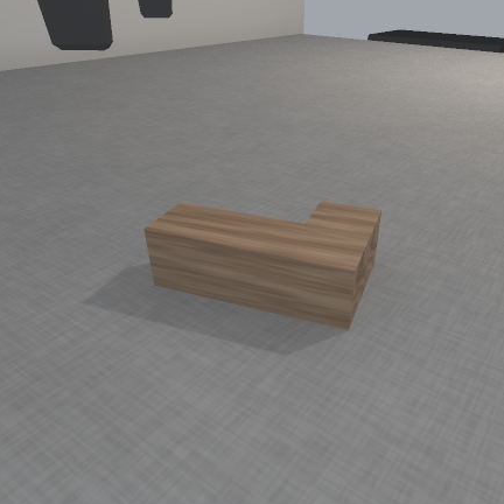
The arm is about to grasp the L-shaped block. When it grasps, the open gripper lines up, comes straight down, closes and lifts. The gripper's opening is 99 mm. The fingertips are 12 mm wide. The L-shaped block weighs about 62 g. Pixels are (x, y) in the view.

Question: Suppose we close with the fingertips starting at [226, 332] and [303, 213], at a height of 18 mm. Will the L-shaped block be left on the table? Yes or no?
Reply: No
